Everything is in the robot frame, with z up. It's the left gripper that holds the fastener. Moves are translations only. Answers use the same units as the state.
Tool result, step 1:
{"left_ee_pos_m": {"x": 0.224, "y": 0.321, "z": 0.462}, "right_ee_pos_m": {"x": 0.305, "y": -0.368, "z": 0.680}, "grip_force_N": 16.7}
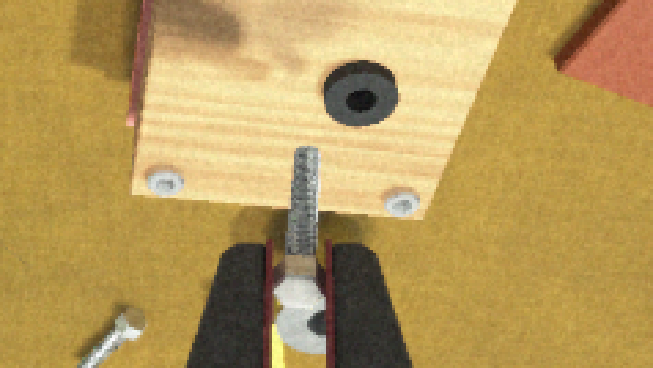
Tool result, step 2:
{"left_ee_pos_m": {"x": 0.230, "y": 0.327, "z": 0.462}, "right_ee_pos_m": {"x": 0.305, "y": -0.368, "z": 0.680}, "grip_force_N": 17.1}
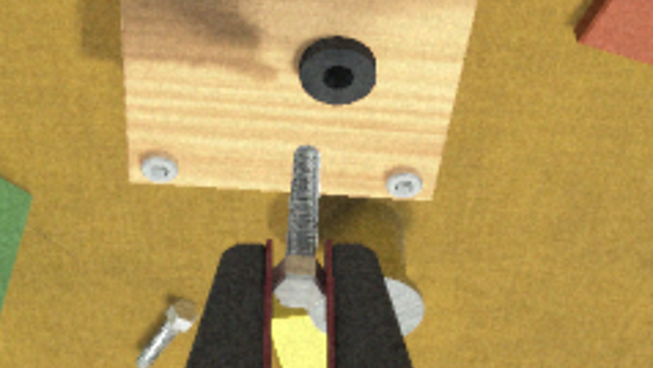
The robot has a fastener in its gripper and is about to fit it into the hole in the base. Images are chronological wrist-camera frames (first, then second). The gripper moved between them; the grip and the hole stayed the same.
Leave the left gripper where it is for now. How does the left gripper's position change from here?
{"x": 0.000, "y": 0.000, "z": 0.000}
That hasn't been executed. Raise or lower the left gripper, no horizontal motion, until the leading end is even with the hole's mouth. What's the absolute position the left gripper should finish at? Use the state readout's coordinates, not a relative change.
{"x": 0.230, "y": 0.327, "z": 0.450}
